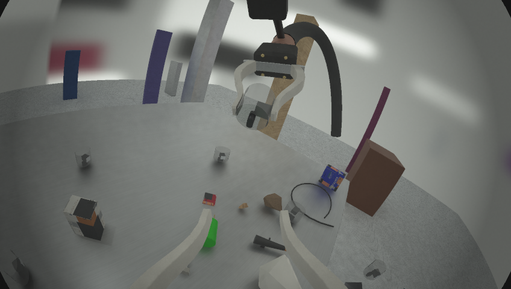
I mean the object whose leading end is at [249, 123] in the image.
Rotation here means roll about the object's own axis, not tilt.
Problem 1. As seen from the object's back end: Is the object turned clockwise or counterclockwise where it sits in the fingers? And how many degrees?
Counterclockwise, 14 deg
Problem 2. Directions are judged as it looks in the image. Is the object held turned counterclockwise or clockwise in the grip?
Clockwise
